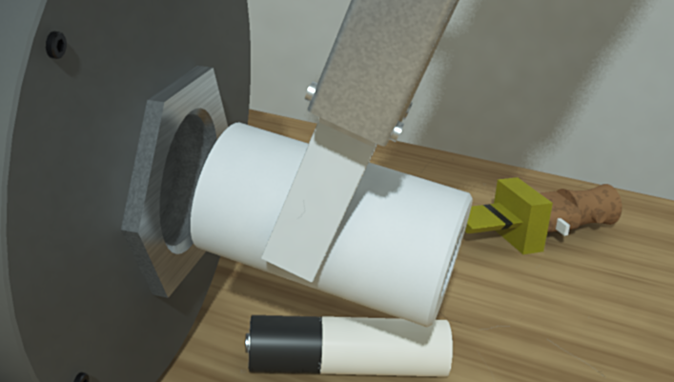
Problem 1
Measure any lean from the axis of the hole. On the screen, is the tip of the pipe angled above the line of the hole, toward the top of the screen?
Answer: Yes

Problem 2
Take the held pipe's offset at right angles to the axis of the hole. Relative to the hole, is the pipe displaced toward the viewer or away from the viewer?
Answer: Away from the viewer
